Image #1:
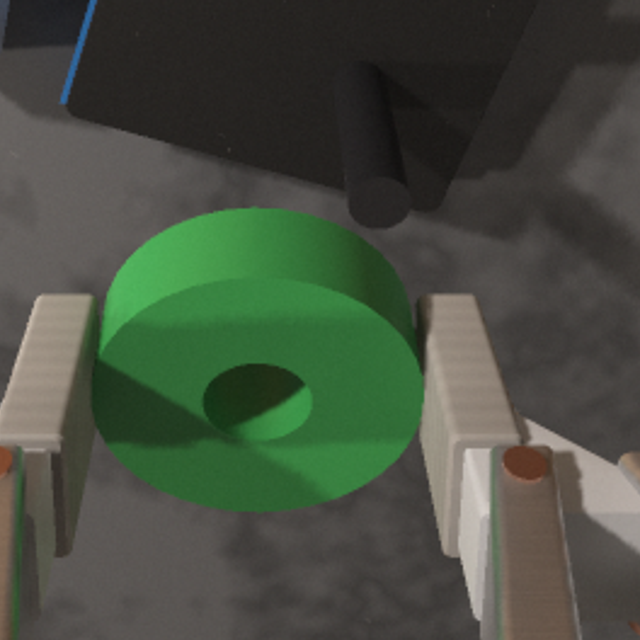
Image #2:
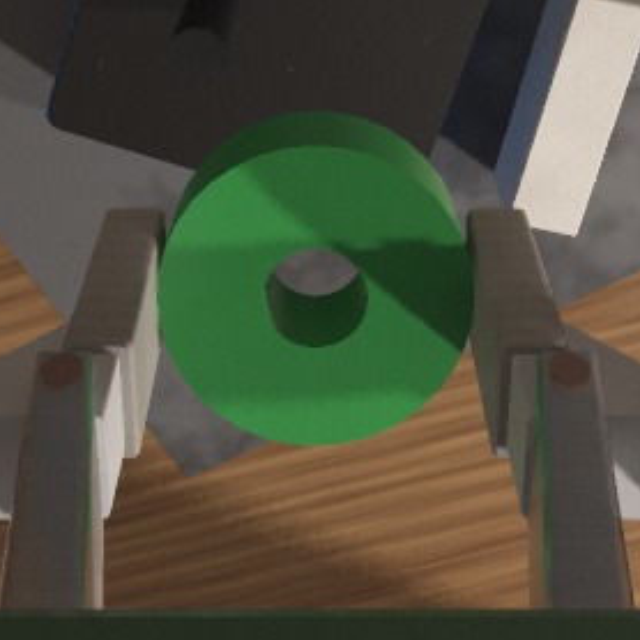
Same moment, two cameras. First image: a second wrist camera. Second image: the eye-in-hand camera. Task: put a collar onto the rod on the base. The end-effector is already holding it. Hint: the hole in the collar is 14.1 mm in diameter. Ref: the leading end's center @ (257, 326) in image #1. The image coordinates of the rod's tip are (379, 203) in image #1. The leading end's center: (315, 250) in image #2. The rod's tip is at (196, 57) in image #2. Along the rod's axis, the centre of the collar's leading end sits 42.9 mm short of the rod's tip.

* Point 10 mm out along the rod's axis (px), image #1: (386, 240)
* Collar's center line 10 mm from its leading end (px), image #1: (257, 387)
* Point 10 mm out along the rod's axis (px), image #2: (190, 79)
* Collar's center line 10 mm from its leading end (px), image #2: (315, 288)
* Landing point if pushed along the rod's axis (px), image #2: (315, 119)
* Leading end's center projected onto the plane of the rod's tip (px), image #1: (257, 146)

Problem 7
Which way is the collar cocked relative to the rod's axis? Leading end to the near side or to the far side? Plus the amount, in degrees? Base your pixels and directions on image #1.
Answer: 3° to the near side

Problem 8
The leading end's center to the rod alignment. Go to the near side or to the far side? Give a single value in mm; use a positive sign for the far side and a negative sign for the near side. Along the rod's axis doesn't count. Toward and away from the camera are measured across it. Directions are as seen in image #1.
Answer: 14.6

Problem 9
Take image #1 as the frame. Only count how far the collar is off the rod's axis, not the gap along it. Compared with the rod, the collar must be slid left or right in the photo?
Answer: Right

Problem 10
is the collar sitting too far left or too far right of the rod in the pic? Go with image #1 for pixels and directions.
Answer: too far left

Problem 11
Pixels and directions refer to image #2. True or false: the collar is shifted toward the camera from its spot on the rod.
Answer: False

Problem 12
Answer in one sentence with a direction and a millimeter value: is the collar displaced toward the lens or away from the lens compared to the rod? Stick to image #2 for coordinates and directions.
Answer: It is displaced 9.1 mm away from the lens.
